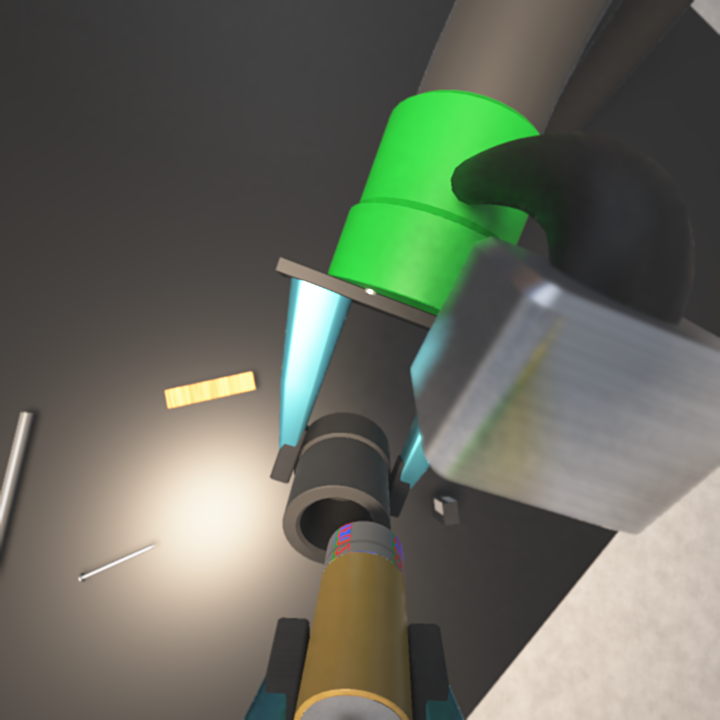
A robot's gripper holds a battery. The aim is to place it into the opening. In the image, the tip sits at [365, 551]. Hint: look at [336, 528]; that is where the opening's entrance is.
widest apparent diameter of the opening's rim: 75 px
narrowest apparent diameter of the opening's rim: 55 px
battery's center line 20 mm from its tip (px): [361, 605]
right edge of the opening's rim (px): [373, 531]
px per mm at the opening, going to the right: 2.7
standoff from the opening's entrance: 11.6 mm
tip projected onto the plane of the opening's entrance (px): [365, 524]
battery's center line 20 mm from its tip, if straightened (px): [364, 611]
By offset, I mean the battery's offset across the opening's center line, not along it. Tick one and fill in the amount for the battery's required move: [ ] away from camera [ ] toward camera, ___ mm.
Away from camera, 3.0 mm
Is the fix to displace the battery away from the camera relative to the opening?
Yes
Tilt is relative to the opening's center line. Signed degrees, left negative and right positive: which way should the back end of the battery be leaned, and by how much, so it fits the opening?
+3°
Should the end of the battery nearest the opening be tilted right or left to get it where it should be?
left
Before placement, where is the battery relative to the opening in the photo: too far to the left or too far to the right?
It's too far to the right.
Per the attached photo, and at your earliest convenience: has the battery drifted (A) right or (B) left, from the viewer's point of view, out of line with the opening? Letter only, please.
A
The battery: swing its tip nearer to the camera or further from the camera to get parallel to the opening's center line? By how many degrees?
nearer, 6°
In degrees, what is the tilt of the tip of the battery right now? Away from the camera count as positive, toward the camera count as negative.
+6°
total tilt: 7°
